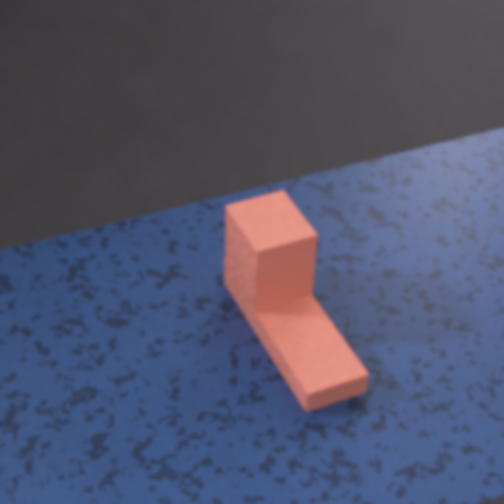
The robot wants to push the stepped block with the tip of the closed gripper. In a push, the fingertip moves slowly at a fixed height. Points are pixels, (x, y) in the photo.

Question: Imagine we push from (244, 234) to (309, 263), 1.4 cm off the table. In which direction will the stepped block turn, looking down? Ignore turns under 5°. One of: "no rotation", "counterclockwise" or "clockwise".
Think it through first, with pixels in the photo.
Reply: In the photo, it goes mostly right.
The center of mass is at (279, 284). Projected to the push's height, it's at (278, 296).
The push's line passes above the center of mass.
Pushing right, above the center of mass, turns it clockwise.
Answer: clockwise
